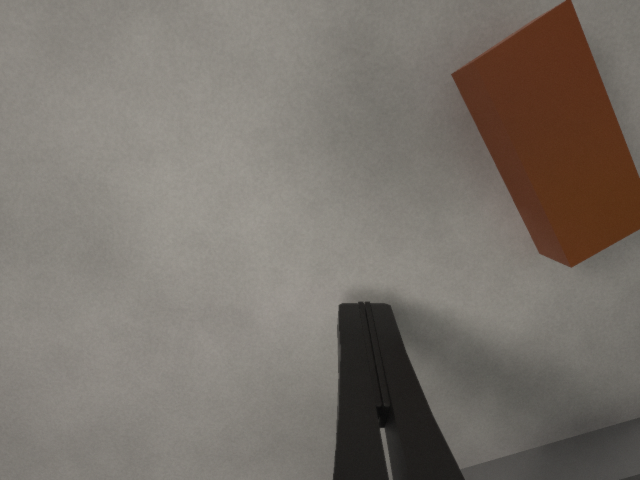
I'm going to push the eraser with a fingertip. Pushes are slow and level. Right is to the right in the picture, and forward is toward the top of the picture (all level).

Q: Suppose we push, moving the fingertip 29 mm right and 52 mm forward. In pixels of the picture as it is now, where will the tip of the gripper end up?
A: [508, 82]

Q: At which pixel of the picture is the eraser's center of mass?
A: [552, 146]

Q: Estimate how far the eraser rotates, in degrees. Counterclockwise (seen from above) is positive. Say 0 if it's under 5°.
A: -25
